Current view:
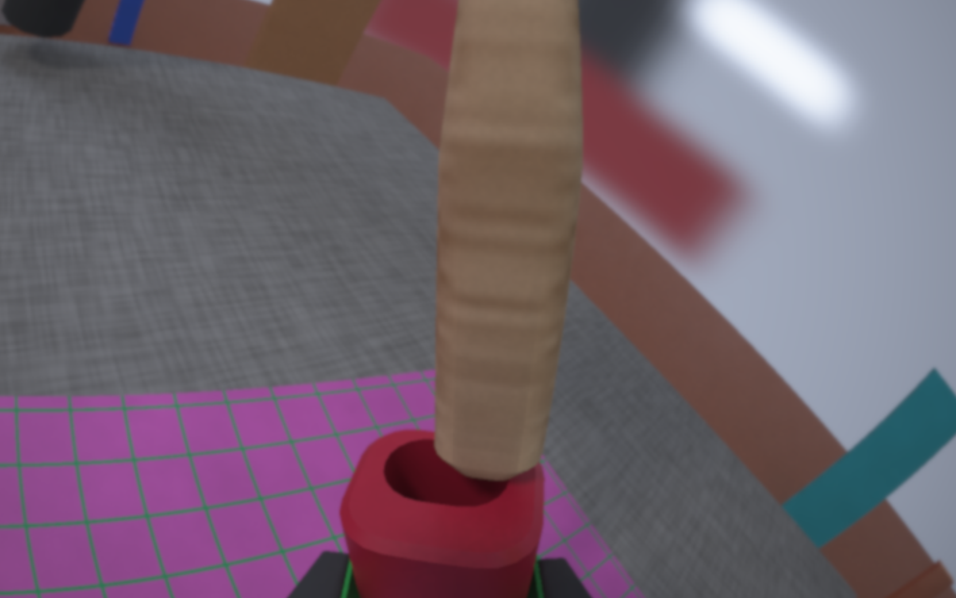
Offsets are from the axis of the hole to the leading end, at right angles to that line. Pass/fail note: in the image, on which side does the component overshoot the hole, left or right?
Right
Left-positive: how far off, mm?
-6.1 mm
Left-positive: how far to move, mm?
6.1 mm
